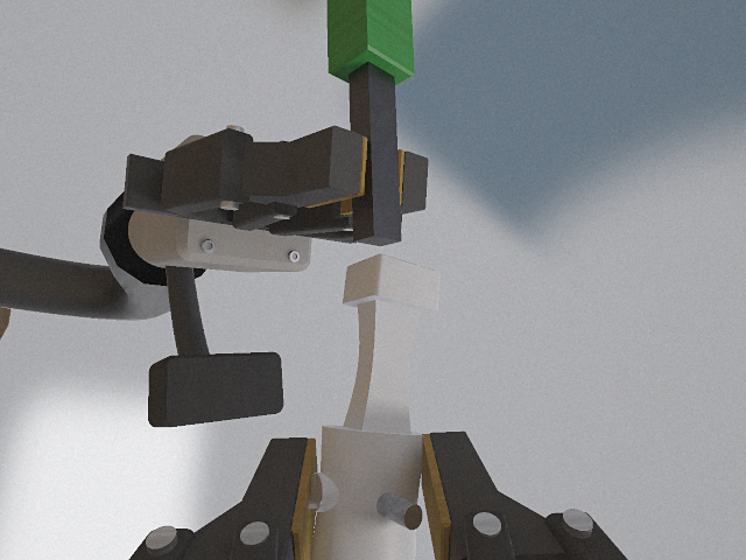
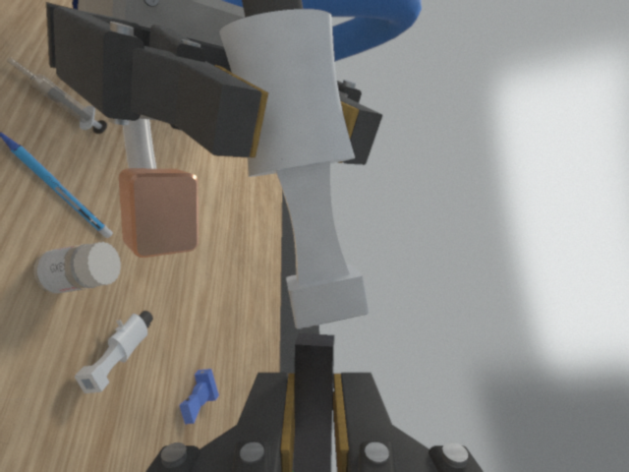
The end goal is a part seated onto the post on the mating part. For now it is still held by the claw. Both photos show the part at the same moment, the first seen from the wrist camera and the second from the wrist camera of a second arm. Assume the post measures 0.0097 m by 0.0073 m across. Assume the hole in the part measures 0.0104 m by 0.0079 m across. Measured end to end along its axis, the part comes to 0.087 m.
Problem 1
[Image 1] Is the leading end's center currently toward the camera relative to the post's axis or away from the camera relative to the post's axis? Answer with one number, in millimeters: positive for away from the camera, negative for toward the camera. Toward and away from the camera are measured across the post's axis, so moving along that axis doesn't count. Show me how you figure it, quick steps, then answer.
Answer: Image 1: leading end at (393, 269), post at (377, 241)
Image 2: leading end at (328, 312), post at (315, 339)
Let g be the gap along the axis, d the offset away from image 1's camera, and s the offset to the right in image 1
s ≈ 3.6 mm
In image 1 it looks 7.0 mm out along the axis: 0.98 g + 0.22 d = 7.0
In image 2 it looks 3.4 mm across the axis (right is positive): 0.66 d + 0.75 s = 3.4
Solving: g = 6.9 mm, d = 1.1 mm
=> +1.1

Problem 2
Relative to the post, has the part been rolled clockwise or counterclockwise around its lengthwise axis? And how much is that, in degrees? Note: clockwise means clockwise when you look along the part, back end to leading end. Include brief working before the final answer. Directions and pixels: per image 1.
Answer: Across its leading end, its midline runs from (361, 259) to (421, 277)
Matched to the post, that would run from (366, 258) to (416, 279)
So it's rolled about 12° counterclockwise
=> 12 deg counterclockwise

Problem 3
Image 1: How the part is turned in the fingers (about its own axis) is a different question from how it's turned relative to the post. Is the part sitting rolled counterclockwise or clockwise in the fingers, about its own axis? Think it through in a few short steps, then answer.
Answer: Across its leading end, its midline runs from (361, 259) to (421, 277)
Square in the fingers, that would run from (356, 265) to (429, 273)
So it's rolled about 32° clockwise
=> clockwise

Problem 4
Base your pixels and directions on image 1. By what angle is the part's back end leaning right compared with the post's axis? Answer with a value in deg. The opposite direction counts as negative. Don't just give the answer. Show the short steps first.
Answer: Leading end at (393, 269)
50 mm back along its center line: (371, 487)
If it were straight, that would be at (401, 481)
The difference has a component of 29.6 px left
At about 4.43 px/mm, that's 29.6 / 4.43 = 6.7 mm
Its back end leans asin(6.7 / 50) = 8° that way, so its leading end points right
=> -8

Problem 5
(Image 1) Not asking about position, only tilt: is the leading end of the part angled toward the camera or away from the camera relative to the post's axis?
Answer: away

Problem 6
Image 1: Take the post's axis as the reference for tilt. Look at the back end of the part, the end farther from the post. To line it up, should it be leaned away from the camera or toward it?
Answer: Away
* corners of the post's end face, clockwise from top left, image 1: (353, 241), (374, 235), (401, 241), (380, 246)
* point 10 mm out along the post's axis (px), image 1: (378, 281)
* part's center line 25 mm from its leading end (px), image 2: (311, 218)
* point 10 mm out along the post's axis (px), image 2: (315, 302)
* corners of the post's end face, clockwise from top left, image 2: (298, 333), (334, 334), (333, 346), (294, 344)
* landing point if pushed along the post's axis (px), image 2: (328, 337)
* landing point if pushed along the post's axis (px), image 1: (391, 241)

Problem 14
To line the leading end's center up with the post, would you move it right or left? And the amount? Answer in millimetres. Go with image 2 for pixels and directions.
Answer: 3.4 mm left

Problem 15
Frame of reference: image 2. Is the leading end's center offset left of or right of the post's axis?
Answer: right
